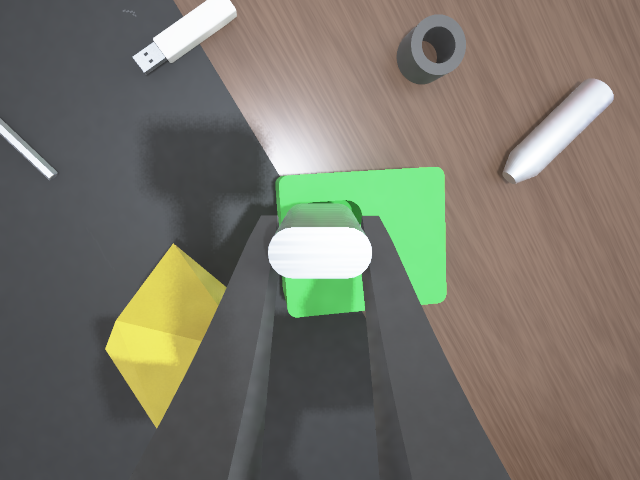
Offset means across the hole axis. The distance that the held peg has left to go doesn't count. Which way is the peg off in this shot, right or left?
It's off to the left.

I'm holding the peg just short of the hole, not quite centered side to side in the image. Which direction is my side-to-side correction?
Rightward.

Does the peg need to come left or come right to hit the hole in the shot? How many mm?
Right, 5.8 mm

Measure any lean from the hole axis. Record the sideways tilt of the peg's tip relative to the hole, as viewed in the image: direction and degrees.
Right, 8°

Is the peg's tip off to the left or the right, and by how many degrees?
The right, 8°

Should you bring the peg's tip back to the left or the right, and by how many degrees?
The left, 8°

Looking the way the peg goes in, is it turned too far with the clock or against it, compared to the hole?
With it

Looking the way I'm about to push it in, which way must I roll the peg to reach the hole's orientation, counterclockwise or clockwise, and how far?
Counterclockwise, 3°.

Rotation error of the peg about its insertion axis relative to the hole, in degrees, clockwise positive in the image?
+3

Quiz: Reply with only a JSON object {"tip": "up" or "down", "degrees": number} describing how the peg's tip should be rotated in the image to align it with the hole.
{"tip": "down", "degrees": 3}

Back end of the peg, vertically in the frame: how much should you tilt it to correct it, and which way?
3°, up

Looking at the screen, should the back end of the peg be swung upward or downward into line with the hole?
upward
